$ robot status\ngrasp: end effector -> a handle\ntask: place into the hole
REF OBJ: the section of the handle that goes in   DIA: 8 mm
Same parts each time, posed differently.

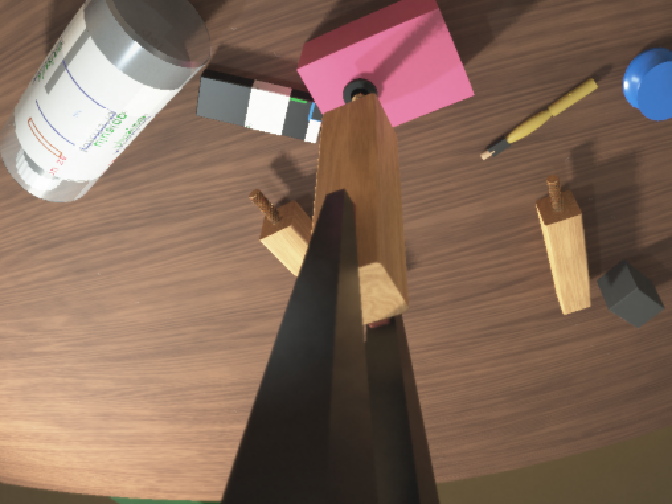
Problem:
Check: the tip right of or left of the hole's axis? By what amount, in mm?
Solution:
0 mm

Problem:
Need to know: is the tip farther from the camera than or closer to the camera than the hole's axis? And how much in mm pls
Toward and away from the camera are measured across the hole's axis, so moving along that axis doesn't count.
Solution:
0 mm
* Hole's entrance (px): (360, 96)
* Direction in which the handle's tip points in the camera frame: [0.00, -0.58, 0.82]

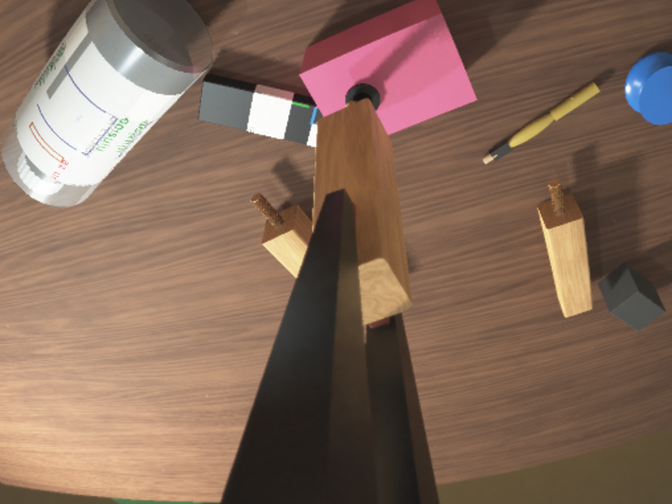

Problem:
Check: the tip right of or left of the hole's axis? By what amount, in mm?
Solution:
Left, 4 mm

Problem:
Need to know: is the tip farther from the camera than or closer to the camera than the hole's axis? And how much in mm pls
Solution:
Farther, 2 mm
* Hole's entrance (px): (362, 101)
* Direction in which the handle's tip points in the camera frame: [-0.04, -0.54, 0.84]

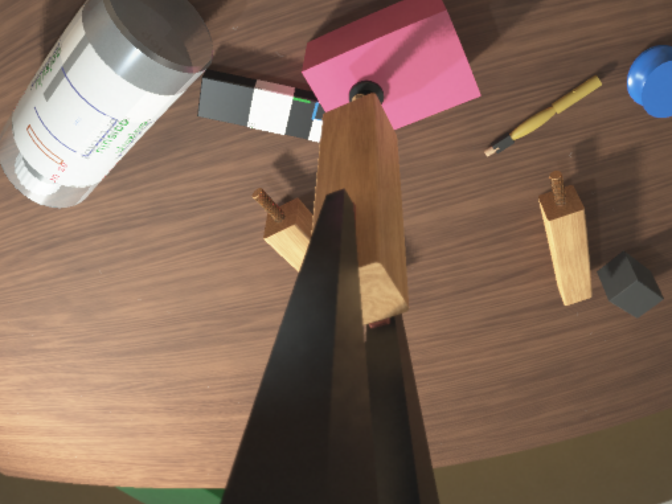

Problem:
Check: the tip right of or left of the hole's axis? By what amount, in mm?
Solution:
Left, 3 mm

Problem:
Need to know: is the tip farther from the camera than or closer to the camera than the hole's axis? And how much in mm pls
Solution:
Farther, 1 mm
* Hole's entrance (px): (366, 98)
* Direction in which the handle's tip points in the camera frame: [0.00, -0.58, 0.82]
